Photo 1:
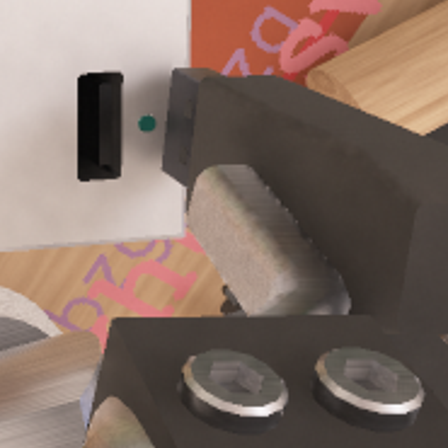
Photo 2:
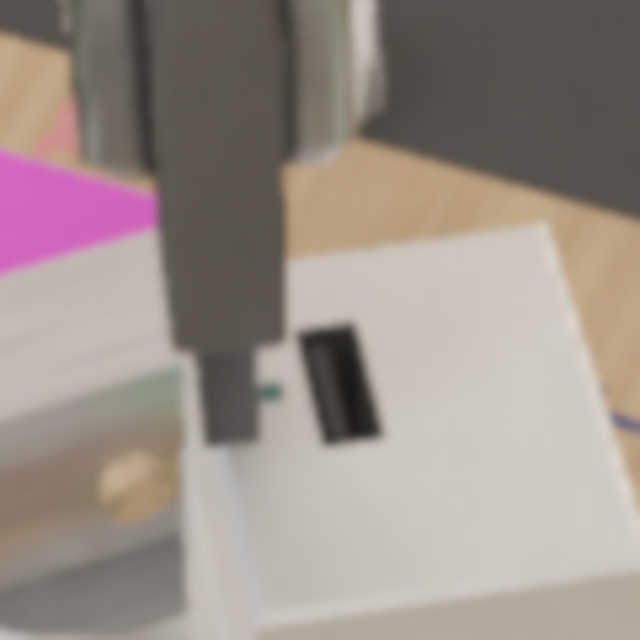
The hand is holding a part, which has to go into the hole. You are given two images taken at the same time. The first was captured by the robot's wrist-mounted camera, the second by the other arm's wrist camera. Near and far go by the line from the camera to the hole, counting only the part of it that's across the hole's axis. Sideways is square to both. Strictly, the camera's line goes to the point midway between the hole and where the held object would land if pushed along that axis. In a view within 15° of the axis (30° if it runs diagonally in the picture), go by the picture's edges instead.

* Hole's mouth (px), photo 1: [99, 126]
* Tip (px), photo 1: [185, 120]
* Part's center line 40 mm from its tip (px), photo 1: [382, 233]
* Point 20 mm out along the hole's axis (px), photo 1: [168, 169]
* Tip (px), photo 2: [224, 390]
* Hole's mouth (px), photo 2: [339, 383]
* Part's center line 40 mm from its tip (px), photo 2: [211, 6]
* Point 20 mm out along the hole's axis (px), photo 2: [338, 208]
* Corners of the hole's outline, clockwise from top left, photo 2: [292, 329], [356, 320], [387, 439], [322, 449]
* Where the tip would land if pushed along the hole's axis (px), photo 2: [225, 404]
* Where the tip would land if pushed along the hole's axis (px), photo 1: [179, 117]
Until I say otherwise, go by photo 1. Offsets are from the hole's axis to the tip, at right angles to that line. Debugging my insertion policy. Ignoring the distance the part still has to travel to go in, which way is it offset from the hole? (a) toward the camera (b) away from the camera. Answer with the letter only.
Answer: b
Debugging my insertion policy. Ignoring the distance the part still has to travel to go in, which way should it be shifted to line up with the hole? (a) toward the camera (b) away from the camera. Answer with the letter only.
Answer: a
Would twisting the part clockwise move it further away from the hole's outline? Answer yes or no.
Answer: Yes
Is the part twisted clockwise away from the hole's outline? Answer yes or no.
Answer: Yes
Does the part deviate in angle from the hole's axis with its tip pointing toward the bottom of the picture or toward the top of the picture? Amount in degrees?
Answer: Up, 2°
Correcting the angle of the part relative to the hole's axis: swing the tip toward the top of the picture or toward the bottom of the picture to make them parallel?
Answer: Down
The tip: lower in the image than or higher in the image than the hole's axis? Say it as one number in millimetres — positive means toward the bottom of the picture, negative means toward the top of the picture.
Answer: -5.3
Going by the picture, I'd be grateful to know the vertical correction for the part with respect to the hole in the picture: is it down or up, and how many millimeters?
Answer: Down, 5.3 mm
